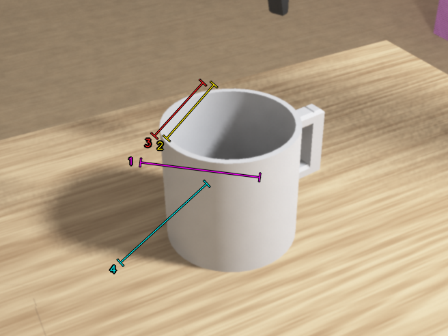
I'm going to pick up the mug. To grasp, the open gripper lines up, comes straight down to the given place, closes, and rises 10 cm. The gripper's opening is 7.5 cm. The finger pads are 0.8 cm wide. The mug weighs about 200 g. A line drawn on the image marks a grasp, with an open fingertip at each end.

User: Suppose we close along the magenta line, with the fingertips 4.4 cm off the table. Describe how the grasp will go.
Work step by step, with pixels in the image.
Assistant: Open fingertips: (140, 162) and (259, 177)
Way in: clear.
The fingers overlap it by 3.5 cm from their tips.
Width at the pads: 0.3 cm
Once gripped, the pads press on it head-on.
Weight: about 200 g
Center of mass: (238, 182), 4.3 cm horizontally from the middle of where it's gripped
The pads can hold that.
Answer: It's held firmly, and lifts cleanly.
